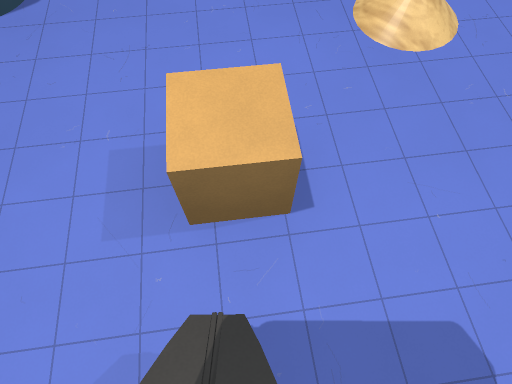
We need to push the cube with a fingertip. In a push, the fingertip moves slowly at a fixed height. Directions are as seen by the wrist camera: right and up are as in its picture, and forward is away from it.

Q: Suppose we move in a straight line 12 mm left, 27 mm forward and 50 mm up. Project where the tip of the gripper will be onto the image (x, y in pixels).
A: [193, 160]

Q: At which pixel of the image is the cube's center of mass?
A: [232, 148]

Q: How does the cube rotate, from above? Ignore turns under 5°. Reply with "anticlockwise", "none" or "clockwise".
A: clockwise

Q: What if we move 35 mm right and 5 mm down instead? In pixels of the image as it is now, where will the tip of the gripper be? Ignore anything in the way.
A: [345, 349]

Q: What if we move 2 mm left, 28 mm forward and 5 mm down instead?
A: [220, 315]

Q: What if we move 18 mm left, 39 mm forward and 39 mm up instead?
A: [185, 193]

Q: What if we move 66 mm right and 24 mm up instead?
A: [454, 245]
